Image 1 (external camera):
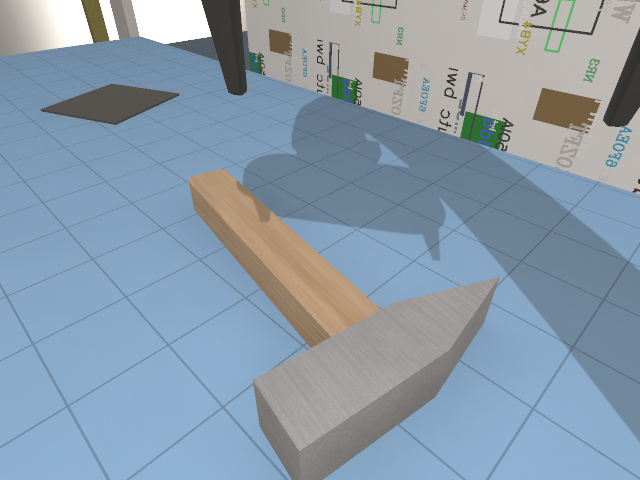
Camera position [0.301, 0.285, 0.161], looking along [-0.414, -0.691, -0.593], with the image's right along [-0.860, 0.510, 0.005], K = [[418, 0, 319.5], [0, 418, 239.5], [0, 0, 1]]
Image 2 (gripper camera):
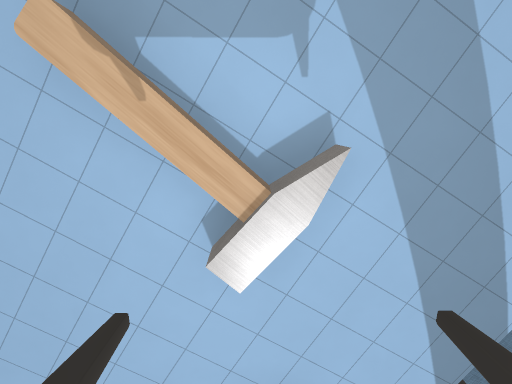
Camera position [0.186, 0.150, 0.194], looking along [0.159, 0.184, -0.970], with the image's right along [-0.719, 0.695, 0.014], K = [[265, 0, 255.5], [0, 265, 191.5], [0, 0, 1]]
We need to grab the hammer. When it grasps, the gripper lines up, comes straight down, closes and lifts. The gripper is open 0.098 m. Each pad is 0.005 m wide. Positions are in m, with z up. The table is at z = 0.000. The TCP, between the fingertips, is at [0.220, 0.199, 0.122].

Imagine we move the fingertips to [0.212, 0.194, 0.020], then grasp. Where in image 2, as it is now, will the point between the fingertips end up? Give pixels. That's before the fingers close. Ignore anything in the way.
[270, 200]

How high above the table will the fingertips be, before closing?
0.020 m

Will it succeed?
No

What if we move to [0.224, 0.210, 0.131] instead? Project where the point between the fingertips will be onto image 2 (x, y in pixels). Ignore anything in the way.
[302, 368]

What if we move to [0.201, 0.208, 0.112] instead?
[338, 280]
